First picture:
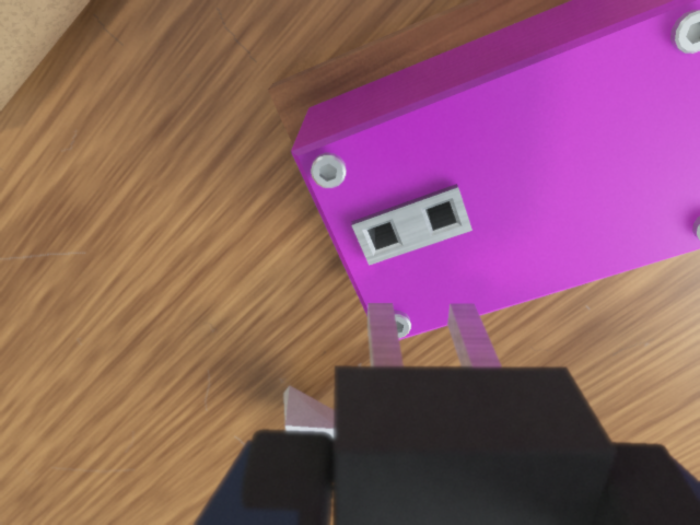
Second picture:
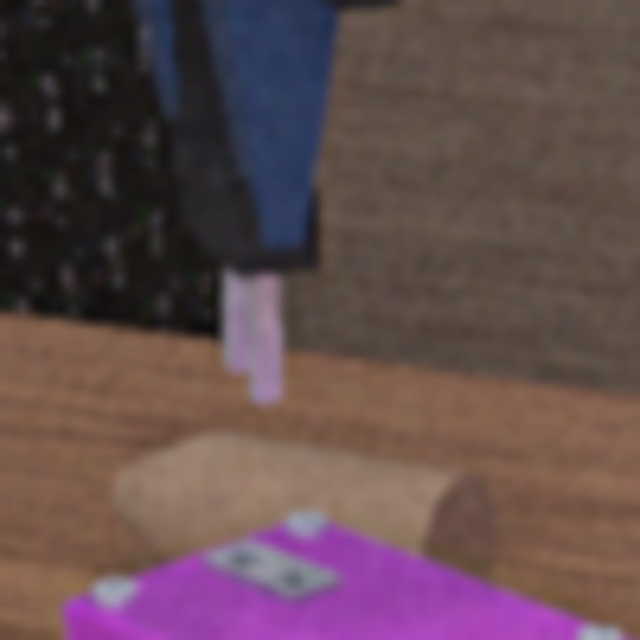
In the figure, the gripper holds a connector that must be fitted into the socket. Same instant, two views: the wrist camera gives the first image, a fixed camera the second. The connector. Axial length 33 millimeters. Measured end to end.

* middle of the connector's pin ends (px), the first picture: (420, 313)
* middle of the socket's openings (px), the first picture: (411, 227)
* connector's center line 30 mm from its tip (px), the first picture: (461, 475)
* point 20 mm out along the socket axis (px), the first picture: (420, 279)
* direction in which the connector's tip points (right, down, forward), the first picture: [-0.02, -0.44, 0.90]
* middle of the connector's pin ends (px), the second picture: (253, 382)
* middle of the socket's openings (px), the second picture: (271, 566)
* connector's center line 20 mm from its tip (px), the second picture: (250, 252)
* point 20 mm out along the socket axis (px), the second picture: (262, 441)
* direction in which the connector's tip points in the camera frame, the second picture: [-0.07, 0.85, 0.52]
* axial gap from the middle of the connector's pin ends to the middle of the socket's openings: 29.0 mm
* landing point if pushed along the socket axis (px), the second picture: (266, 565)
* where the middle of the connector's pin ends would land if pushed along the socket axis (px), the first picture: (407, 230)
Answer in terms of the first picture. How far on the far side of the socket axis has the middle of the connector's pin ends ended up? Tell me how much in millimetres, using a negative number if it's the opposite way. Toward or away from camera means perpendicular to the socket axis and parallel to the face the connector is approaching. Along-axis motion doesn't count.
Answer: 0.3
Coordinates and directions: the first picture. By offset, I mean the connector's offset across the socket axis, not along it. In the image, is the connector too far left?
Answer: Yes
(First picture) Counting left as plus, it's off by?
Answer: 0.9 mm
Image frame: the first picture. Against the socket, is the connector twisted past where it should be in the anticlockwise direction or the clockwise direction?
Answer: clockwise
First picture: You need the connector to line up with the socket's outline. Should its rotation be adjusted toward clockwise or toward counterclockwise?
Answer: It should be adjusted toward counterclockwise.
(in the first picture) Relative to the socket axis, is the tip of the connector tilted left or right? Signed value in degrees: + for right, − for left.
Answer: -3
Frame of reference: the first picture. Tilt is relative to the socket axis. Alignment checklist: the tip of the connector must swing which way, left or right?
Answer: right
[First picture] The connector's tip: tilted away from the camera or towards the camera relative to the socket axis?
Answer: away
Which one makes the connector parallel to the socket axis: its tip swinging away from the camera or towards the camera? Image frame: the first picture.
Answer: towards
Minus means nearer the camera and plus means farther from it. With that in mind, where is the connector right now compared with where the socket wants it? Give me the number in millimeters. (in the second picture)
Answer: +0.7 mm
